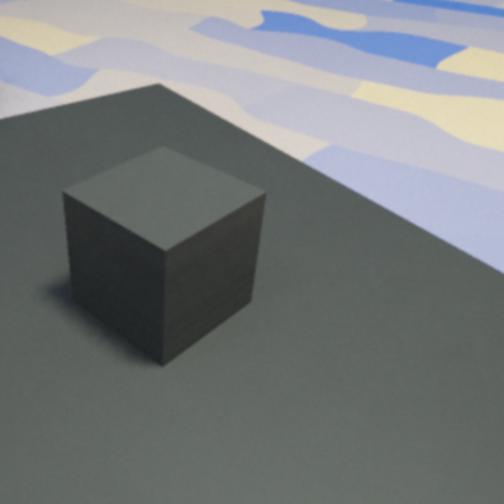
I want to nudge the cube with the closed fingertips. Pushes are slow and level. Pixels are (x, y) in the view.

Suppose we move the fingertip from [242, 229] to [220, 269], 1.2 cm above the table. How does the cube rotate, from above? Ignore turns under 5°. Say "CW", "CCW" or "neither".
CW
